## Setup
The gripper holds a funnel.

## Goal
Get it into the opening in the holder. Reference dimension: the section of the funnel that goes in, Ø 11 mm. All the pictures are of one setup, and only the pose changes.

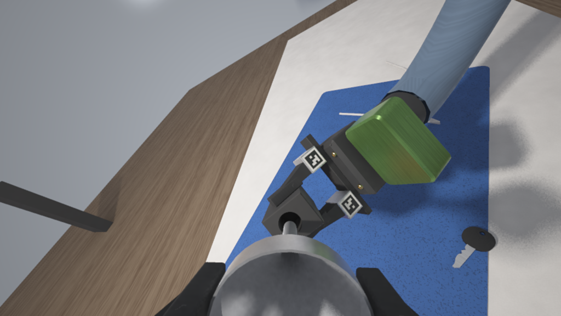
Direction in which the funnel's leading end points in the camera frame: [0.05, -0.02, 1.00]

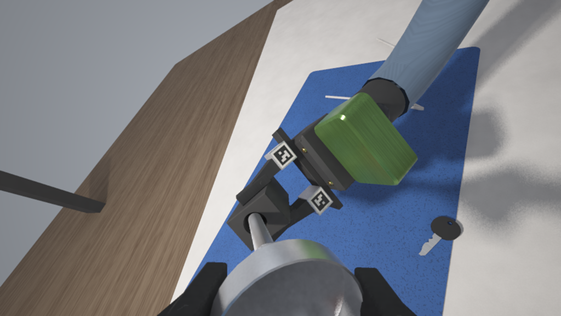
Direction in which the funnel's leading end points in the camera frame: [-0.29, -0.13, 0.95]

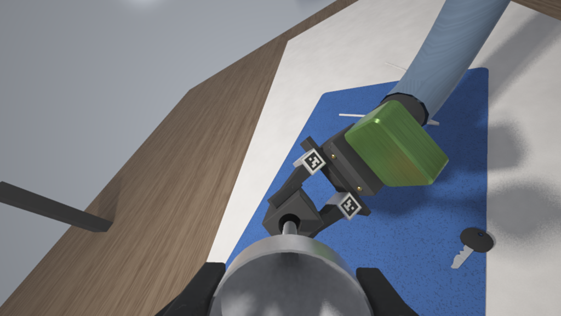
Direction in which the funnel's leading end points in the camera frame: [0.05, -0.02, 1.00]

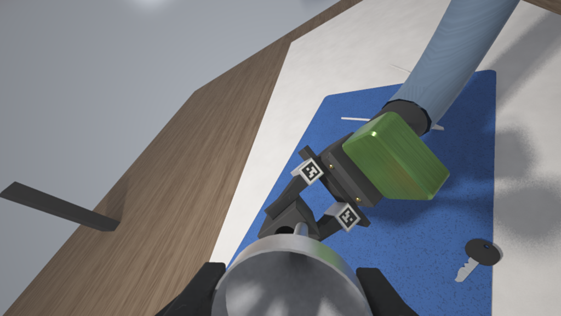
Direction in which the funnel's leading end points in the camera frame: [0.17, -0.01, 0.99]

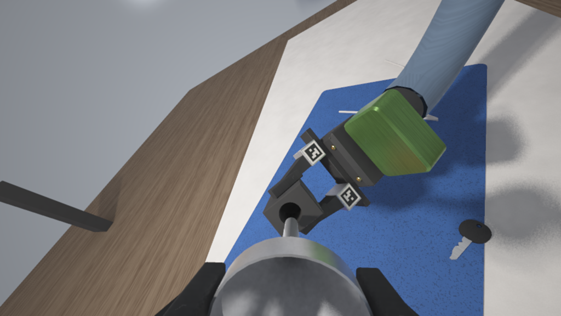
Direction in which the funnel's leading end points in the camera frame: [0.07, -0.06, 1.00]

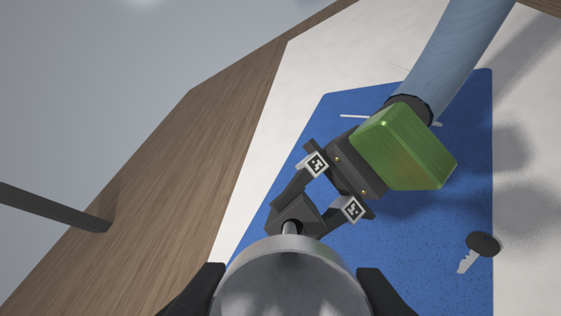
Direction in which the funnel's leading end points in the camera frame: [0.05, -0.01, 1.00]
